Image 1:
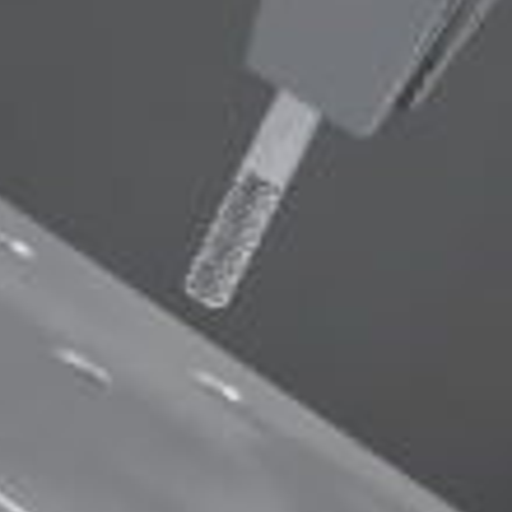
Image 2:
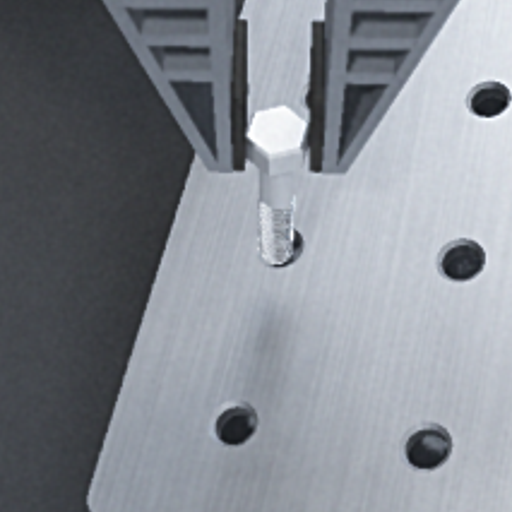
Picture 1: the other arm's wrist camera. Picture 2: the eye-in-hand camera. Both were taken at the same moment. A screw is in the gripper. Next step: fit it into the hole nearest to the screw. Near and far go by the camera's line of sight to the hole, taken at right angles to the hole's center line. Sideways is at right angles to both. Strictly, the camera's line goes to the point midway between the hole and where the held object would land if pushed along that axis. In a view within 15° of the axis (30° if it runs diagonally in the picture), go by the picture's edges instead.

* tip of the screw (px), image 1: [205, 294]
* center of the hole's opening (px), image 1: [216, 386]
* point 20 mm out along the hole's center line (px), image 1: [310, 220]
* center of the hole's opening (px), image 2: [280, 247]
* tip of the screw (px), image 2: [275, 251]
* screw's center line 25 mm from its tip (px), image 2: [277, 151]
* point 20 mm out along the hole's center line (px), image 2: [243, 177]
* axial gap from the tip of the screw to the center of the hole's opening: 7.9 mm
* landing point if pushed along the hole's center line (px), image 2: [289, 276]
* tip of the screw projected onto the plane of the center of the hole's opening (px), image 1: [168, 359]
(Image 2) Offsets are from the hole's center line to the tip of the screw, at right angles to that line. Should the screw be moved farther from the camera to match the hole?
Yes
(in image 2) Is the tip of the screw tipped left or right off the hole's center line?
left
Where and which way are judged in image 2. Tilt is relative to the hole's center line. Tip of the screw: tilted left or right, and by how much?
Left by 15°
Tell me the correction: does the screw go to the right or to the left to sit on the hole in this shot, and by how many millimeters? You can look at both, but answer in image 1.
To the right, 5.7 millimeters
